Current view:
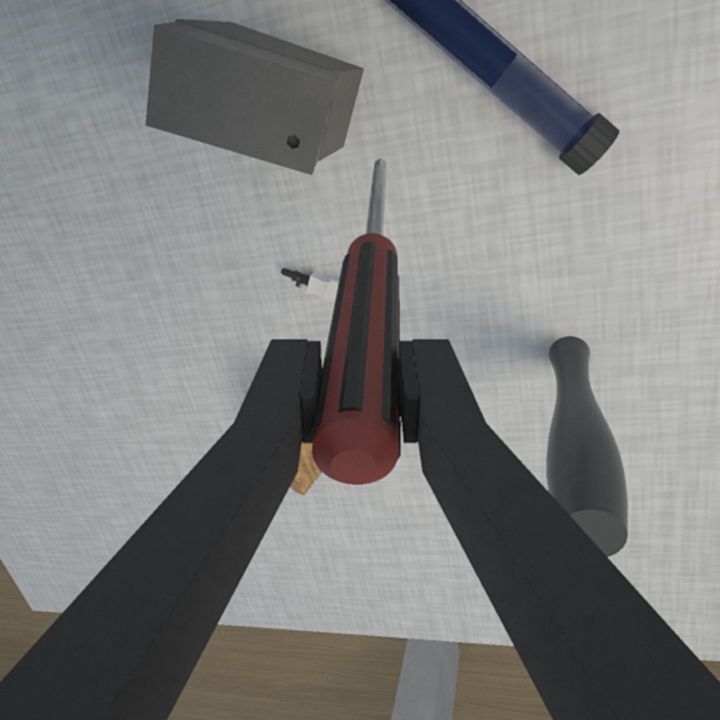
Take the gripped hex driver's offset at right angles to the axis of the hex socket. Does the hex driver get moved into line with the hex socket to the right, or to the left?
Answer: left

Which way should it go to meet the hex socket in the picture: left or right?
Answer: Left

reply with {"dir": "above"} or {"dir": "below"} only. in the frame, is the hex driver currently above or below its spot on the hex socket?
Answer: {"dir": "below"}

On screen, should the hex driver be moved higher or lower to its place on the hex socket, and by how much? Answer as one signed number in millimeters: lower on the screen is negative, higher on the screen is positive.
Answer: +5.3 mm

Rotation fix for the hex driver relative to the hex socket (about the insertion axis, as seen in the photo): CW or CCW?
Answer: CW

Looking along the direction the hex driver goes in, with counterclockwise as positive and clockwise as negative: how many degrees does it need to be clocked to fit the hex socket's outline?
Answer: -16°
